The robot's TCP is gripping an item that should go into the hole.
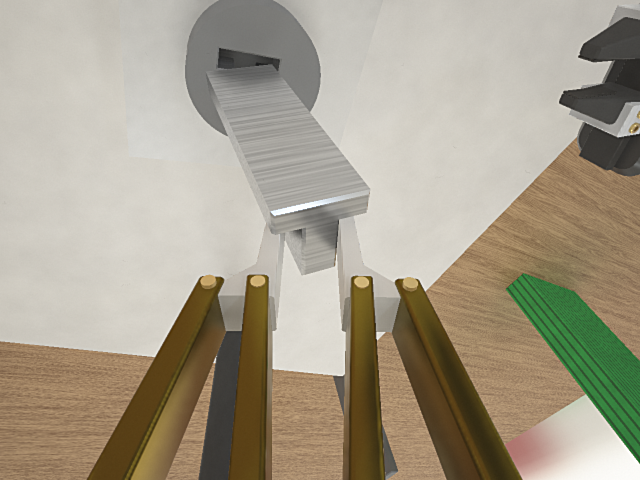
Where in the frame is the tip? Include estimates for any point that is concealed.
[242, 99]

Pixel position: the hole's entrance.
[246, 84]

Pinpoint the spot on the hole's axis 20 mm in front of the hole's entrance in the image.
[249, 96]

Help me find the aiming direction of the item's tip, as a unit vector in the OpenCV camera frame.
[-0.37, -0.66, 0.66]

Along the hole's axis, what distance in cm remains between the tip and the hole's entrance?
2.80 cm

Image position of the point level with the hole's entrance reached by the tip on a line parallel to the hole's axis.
[239, 82]

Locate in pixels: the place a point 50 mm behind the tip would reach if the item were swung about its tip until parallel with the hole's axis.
[249, 137]

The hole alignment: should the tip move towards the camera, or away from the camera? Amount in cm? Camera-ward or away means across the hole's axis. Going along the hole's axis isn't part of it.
away, 0.20 cm

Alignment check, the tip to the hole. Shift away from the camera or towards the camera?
away

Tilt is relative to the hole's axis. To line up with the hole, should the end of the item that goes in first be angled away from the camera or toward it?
away

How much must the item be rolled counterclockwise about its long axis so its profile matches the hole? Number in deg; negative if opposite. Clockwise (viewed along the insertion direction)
-13

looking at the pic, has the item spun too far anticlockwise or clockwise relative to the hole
anticlockwise

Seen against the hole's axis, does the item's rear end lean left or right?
right

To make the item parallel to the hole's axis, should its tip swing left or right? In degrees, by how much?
right, 9°

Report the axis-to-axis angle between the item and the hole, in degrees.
9°
